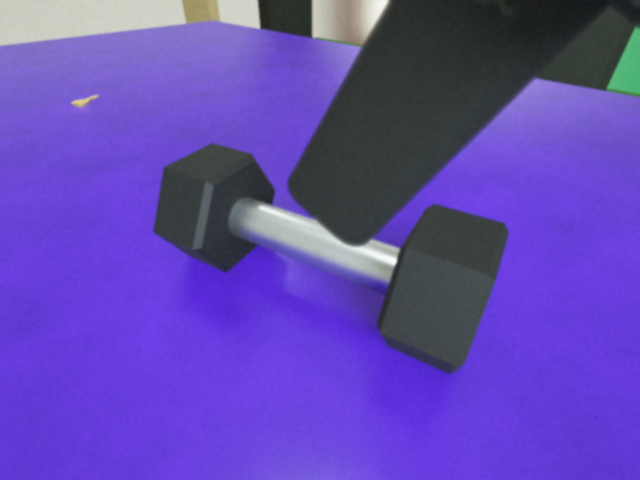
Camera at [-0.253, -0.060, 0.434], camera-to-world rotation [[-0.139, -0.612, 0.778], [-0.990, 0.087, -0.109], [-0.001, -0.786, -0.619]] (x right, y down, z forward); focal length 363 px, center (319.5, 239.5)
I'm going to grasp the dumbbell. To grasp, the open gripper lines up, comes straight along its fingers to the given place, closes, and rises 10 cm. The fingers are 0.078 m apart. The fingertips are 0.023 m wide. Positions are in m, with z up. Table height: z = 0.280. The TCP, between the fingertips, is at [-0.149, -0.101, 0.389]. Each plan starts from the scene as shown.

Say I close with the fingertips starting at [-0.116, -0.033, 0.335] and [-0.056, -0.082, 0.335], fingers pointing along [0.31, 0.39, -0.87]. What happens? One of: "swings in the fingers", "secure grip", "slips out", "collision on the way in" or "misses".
misses

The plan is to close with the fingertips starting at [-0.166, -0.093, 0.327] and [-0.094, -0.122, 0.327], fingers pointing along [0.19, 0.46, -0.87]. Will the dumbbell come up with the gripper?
No
